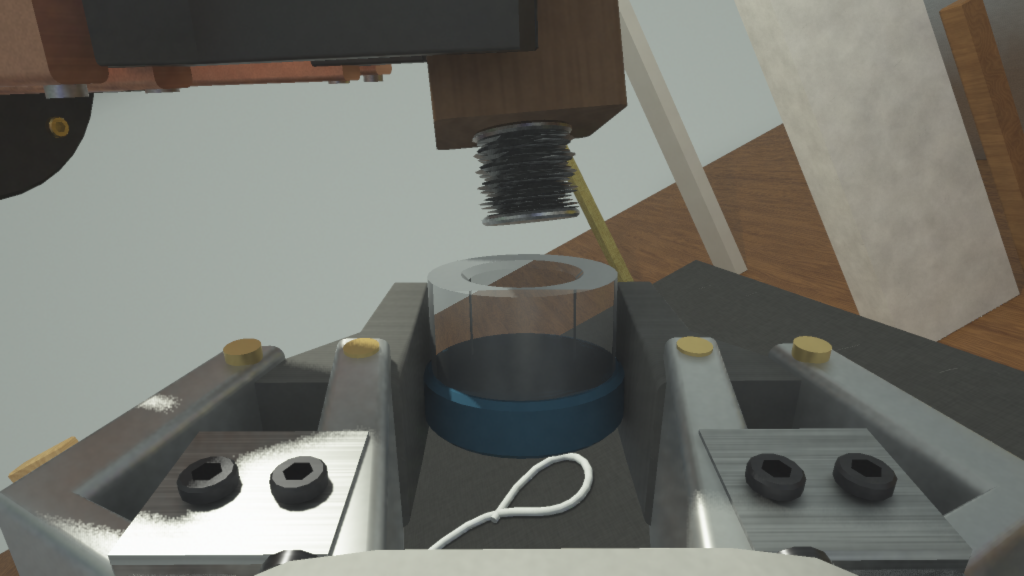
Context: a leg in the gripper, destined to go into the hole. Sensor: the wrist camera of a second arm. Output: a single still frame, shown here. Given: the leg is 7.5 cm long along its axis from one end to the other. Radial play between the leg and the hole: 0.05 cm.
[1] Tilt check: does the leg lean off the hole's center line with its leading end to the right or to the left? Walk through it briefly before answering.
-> Leading end at [531, 221]
20 mm back along its center line: [518, 92]
If it were straight, that would be at [529, 87]
The difference has a component of 11.7 px to the left
At about 6.59 px/mm, that's 11.7 / 6.59 = 1.8 mm
Its rear end leans asin(1.8 / 20) = 5° that way, so its leading end points to the right
=> right
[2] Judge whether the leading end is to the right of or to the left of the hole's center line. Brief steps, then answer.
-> Leading end at [531, 221], hole at [522, 272]
Gap along the axis ≈ 8.0 mm
Pushed straight in, it lands at [531, 271]
Its miss has a component of 9.4 px to the right
Scale that way ≈ 6.29 px/mm
Offset = 9.4 / 6.29 = 1.5 mm
=> right
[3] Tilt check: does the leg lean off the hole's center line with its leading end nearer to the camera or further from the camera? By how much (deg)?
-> 10 degrees nearer
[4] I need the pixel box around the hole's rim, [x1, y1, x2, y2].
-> [468, 261, 576, 285]
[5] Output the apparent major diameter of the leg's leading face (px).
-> 92
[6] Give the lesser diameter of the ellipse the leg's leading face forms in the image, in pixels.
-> 3
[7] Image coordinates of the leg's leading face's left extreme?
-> [485, 226]
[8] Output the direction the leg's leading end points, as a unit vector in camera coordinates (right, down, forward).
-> [0.10, 0.99, 0.07]
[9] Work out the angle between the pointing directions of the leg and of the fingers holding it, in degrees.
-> 82
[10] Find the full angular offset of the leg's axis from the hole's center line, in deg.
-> 11
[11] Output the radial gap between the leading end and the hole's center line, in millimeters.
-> 1.8
